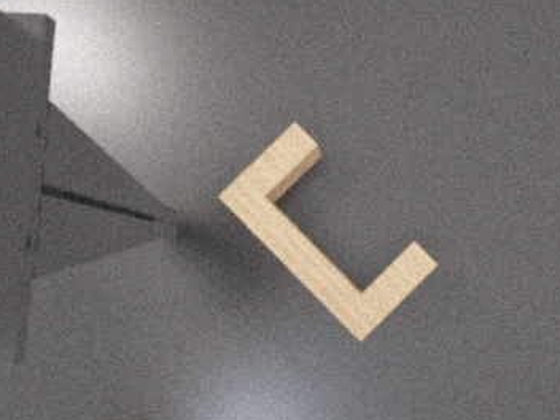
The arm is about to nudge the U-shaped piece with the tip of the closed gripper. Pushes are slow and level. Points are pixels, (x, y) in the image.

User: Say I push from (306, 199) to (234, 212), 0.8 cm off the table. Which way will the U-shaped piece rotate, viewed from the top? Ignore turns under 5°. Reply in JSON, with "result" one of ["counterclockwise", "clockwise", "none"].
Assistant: {"result": "counterclockwise"}
